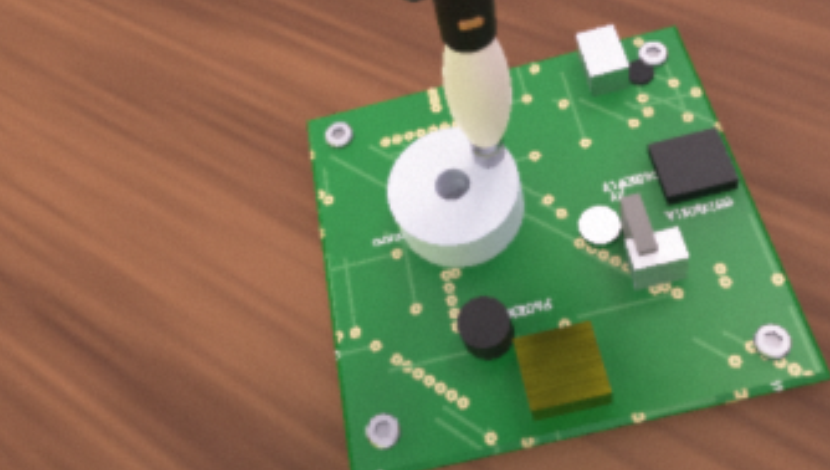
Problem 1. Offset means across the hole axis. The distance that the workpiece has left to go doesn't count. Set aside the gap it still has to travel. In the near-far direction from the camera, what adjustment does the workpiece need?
Move it nearer the camera.
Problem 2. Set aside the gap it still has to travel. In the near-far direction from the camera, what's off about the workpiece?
It's too far from the camera.
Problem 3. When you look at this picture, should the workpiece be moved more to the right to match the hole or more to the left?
left
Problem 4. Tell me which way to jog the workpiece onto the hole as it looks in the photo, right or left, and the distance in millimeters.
Left, 6 millimeters
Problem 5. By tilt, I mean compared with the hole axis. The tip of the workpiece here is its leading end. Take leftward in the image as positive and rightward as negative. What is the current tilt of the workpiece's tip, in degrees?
3°
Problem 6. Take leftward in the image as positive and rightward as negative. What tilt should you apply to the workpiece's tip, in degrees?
-3°
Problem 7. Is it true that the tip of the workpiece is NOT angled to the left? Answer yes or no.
no
